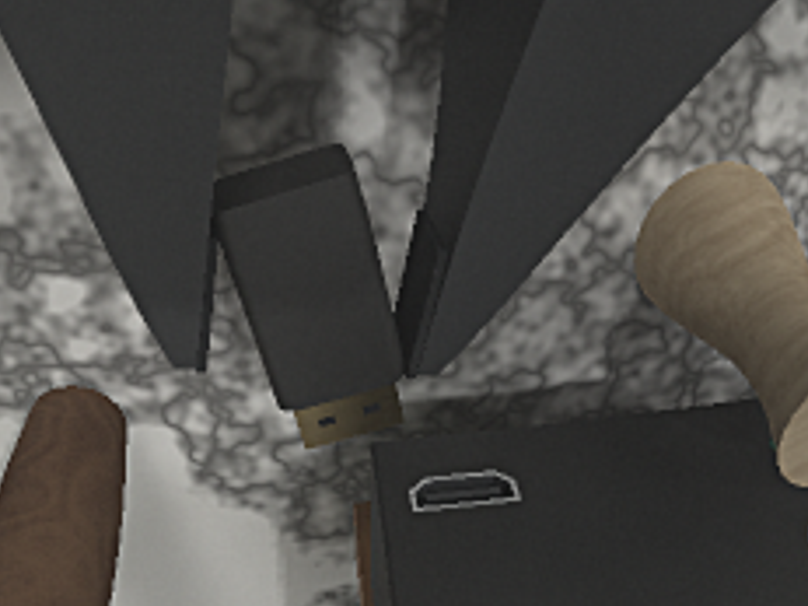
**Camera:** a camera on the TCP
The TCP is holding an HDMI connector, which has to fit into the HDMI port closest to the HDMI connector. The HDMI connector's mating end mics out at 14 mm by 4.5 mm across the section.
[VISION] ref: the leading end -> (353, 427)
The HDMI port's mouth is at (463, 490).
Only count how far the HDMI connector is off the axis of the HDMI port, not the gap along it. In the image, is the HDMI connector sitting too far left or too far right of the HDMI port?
Left
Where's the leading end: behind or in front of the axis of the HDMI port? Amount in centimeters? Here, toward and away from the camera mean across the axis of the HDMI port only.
Behind, 0.08 cm
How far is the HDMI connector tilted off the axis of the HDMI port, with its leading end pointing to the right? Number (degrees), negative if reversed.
10
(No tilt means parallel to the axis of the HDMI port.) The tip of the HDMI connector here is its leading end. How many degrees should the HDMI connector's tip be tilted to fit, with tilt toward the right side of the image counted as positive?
-10°
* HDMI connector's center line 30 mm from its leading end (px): (299, 243)
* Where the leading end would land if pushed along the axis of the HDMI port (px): (354, 483)
